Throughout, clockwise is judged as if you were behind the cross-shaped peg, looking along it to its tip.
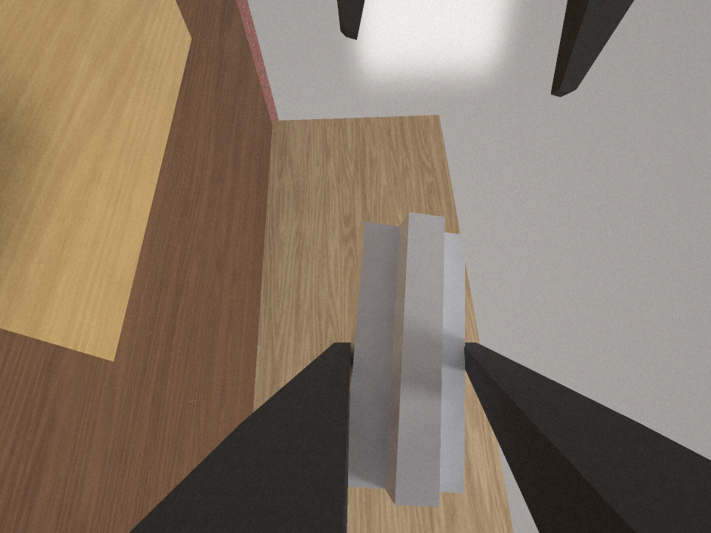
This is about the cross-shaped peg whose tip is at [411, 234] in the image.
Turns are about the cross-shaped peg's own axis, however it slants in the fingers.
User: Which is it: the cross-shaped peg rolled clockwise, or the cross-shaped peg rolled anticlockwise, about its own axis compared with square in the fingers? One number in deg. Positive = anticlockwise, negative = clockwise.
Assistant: -7
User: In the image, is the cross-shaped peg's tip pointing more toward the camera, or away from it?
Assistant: Away
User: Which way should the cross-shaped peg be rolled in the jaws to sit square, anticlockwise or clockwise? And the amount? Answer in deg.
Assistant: Anticlockwise, 7 degrees
